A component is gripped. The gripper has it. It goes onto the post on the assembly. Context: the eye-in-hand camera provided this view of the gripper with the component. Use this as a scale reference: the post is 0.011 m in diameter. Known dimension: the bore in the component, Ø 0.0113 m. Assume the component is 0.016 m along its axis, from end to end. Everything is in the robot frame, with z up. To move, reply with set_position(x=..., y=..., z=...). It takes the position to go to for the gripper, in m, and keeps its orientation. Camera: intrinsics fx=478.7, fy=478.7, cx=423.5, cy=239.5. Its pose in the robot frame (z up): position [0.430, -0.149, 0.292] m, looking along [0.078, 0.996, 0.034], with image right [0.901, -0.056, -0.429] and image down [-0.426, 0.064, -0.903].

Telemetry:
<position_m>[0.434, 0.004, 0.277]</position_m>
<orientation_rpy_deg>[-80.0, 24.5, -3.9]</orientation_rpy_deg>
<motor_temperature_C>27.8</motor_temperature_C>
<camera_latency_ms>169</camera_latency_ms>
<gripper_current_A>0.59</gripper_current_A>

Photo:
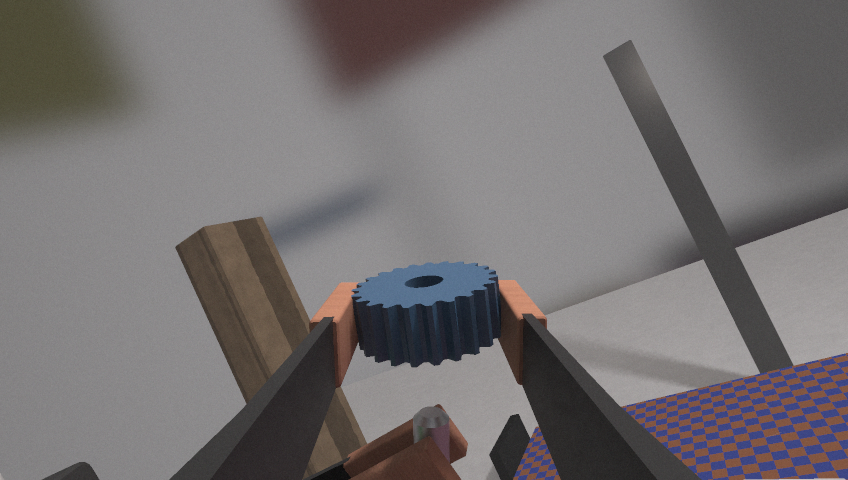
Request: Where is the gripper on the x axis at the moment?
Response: 0.434
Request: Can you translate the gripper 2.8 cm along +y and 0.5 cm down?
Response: set_position(x=0.434, y=0.032, z=0.272)
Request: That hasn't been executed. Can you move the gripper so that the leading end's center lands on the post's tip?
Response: set_position(x=0.424, y=0.008, z=0.255)
